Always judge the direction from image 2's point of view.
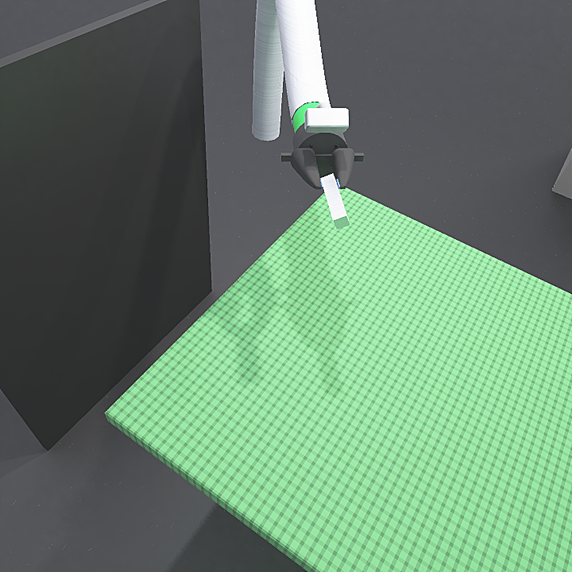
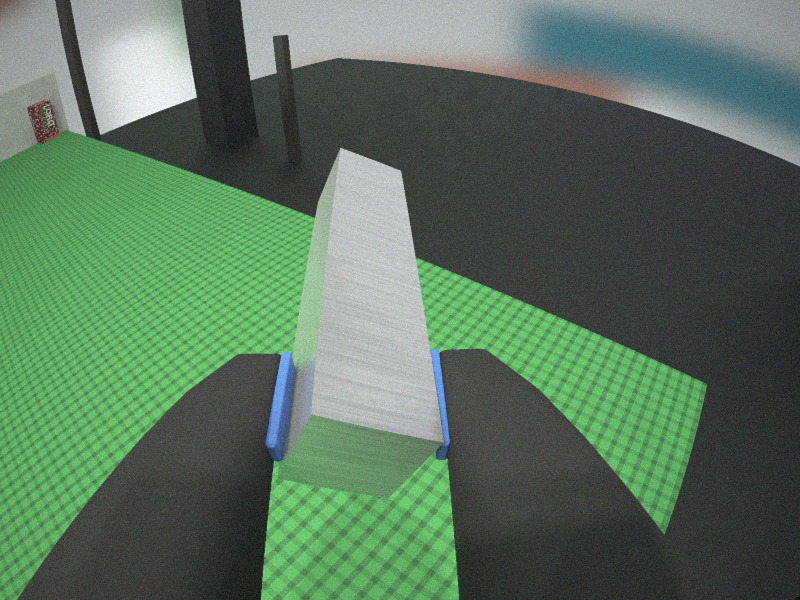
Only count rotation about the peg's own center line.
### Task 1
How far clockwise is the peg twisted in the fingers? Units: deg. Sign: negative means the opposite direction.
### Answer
25
